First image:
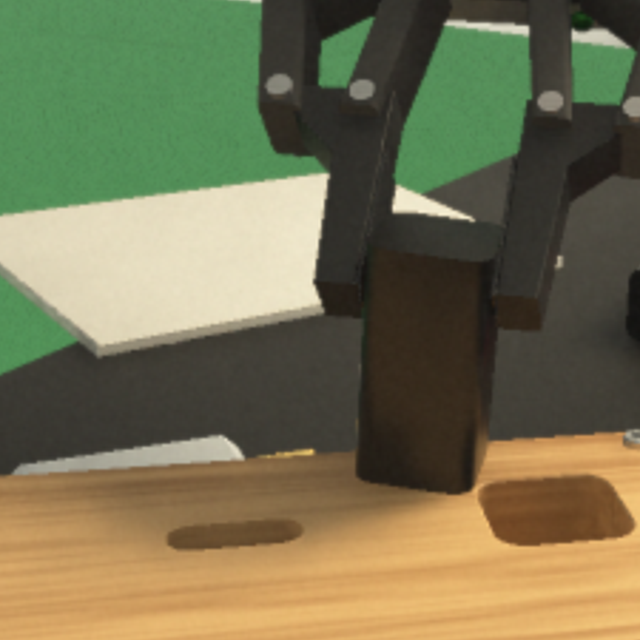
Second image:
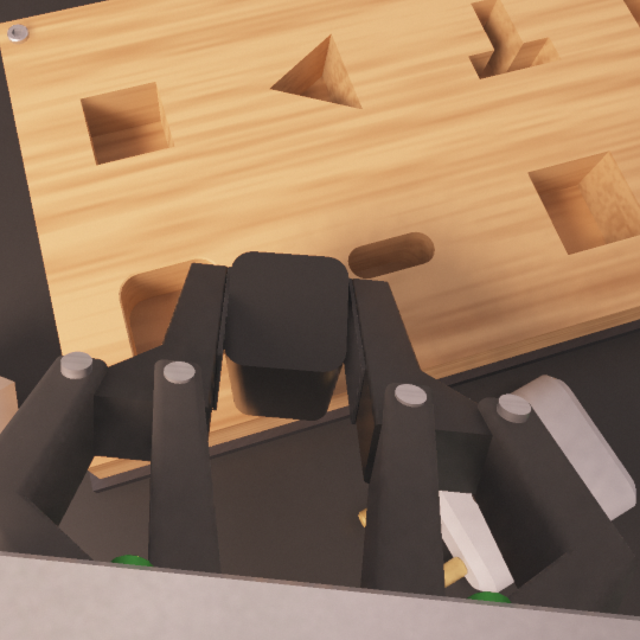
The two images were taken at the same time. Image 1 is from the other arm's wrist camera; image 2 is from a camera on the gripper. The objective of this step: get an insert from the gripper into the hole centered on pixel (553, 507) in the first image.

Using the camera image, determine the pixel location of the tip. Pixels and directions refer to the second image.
(283, 370)
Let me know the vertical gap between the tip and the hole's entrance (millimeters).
0.9 mm
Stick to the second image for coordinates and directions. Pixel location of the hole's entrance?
(178, 312)
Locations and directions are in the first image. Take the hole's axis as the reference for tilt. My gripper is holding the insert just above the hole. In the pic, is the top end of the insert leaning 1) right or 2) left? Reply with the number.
1
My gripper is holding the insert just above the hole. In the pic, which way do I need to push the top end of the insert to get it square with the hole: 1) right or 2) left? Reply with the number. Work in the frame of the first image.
2
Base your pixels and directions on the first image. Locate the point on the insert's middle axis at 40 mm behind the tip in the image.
(437, 253)
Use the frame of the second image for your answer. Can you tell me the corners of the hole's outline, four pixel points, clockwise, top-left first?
(115, 279), (214, 253), (242, 348), (139, 376)
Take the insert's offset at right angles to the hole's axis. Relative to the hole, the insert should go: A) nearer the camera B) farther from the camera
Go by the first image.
A
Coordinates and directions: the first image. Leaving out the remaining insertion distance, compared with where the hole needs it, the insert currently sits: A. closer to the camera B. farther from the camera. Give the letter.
B
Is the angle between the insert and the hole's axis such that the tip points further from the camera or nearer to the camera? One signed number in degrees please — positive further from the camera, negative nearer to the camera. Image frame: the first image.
2
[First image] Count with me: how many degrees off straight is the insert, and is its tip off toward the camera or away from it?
2 degrees, away from the camera.
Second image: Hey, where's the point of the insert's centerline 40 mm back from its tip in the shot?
(286, 315)
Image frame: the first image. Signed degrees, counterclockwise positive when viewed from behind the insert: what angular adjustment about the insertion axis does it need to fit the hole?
+22
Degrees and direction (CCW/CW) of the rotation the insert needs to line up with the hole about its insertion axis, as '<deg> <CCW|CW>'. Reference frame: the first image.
22 CCW
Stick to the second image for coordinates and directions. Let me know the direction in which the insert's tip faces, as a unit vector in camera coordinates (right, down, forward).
[0.04, 0.43, 0.90]
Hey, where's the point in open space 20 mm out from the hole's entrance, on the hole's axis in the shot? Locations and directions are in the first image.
(558, 401)
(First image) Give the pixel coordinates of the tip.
(422, 461)
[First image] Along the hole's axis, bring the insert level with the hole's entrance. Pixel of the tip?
(422, 466)
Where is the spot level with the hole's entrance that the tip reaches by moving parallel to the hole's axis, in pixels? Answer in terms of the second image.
(282, 371)
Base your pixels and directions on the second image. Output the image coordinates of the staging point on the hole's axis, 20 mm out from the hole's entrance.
(173, 285)
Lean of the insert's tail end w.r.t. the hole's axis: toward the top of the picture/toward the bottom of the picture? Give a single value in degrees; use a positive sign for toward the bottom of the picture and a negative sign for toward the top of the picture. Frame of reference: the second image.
-1
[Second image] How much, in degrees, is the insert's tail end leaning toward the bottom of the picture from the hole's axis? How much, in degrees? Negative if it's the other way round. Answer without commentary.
-1
